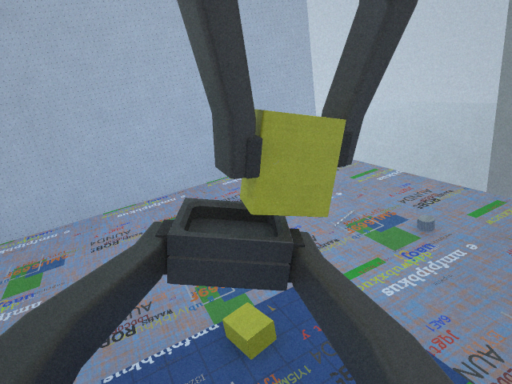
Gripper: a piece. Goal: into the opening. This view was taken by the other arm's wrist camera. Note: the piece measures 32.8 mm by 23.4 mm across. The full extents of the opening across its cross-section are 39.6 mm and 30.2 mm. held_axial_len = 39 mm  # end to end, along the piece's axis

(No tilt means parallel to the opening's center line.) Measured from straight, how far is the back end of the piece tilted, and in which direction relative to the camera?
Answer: 5°, away from the camera

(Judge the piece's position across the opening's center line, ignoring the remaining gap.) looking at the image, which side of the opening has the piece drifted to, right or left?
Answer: right

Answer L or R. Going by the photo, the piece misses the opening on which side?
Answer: R

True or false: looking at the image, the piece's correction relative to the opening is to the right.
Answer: False

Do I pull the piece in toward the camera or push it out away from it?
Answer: Push it out away from the camera, 3.8 mm.

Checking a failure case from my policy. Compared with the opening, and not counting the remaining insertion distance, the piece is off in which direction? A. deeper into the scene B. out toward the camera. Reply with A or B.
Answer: B
